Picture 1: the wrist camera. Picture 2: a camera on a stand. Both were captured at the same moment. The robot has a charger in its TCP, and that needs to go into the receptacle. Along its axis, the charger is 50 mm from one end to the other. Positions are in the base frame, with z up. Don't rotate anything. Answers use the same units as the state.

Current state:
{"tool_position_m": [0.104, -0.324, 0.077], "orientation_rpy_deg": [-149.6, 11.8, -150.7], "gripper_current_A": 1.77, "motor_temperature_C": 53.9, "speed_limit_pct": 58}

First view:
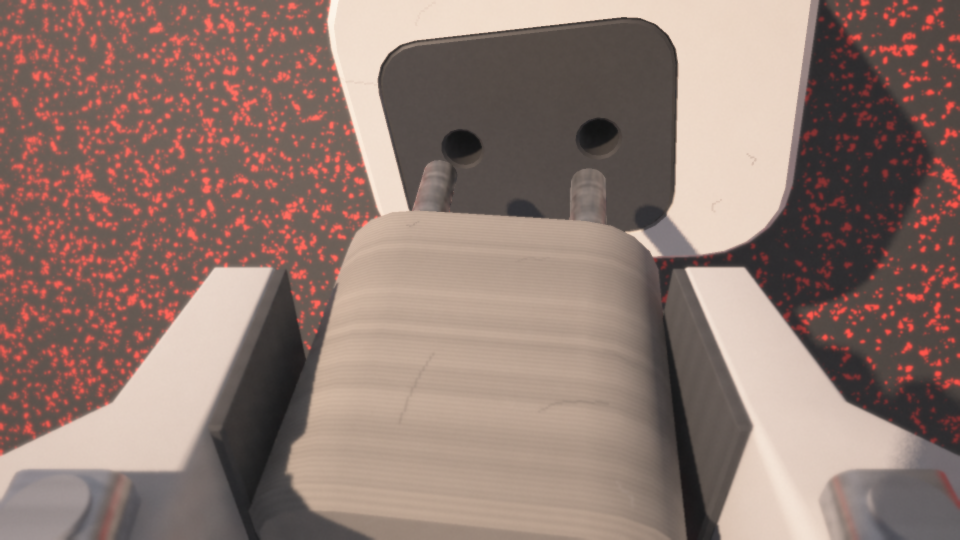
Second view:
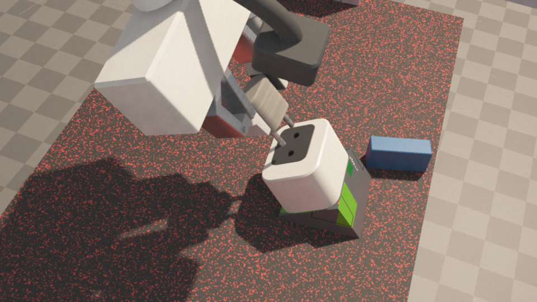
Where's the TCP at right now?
[0.104, -0.324, 0.077]
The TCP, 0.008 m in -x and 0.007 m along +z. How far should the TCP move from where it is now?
[-0.008, 0.000, 0.007]
